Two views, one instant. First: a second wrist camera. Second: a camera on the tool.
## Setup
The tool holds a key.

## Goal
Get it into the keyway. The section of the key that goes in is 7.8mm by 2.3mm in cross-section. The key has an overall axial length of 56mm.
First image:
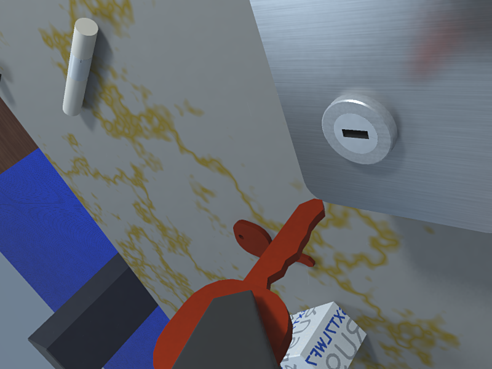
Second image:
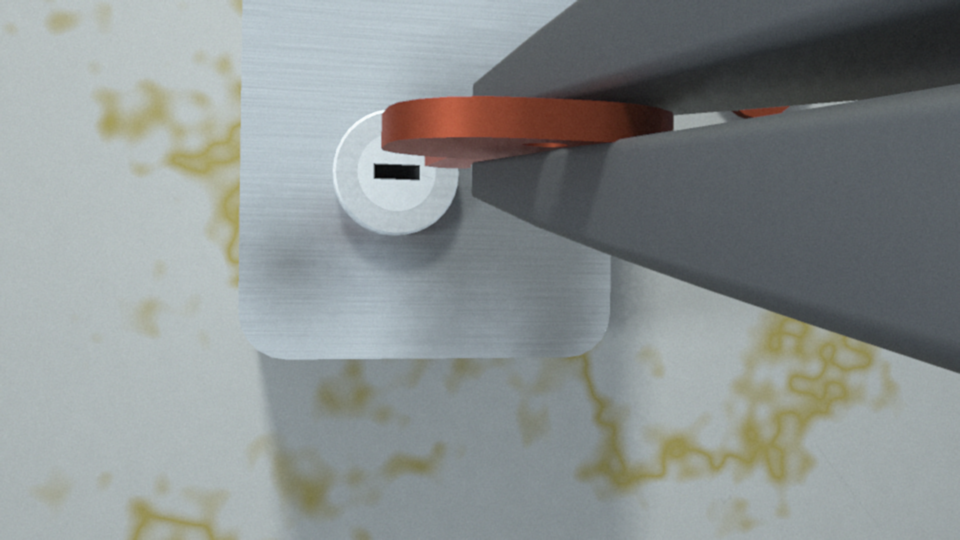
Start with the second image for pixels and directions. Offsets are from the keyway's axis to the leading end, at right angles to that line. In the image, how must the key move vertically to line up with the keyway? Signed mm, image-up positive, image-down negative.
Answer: +1.2 mm
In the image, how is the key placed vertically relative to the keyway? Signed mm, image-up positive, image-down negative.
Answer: -1.2 mm
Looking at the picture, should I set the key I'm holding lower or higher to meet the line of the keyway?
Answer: higher
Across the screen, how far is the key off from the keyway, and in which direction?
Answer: 4.1 mm to the right
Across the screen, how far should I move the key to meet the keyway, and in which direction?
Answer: 4.1 mm to the left
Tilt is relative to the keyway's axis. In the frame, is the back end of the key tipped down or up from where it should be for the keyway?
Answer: down
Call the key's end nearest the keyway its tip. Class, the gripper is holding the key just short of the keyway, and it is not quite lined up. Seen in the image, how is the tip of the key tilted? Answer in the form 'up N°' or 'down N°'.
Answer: up 3°
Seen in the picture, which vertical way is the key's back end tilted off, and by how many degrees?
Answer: Down, 3°
